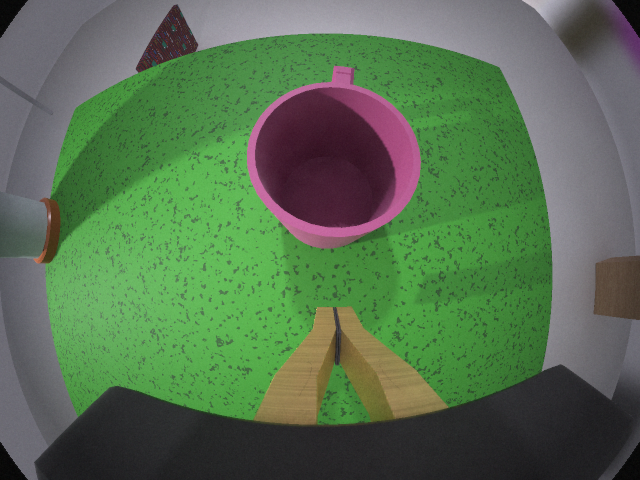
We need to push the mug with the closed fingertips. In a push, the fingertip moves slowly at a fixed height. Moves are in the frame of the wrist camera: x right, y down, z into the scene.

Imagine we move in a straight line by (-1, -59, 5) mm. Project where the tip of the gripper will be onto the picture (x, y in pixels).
(332, 219)

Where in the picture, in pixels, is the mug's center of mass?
(330, 174)

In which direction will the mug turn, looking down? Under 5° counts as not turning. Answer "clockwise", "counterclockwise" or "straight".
straight

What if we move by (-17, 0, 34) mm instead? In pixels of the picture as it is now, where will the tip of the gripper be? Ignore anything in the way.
(307, 305)

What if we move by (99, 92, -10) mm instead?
(459, 421)

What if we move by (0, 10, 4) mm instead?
(332, 335)
